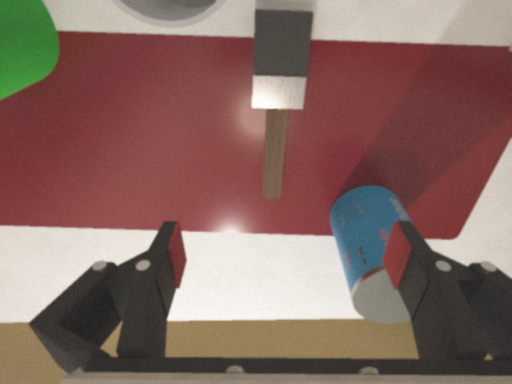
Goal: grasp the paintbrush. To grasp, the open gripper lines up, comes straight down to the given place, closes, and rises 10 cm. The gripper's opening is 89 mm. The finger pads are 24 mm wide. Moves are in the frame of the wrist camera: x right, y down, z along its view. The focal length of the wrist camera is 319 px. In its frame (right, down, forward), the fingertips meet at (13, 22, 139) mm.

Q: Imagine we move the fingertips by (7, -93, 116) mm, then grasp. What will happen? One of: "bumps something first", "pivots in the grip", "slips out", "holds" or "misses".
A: misses

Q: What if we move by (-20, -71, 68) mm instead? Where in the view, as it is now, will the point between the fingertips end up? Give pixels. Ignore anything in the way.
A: (244, 116)

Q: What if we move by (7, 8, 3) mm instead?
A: (301, 259)
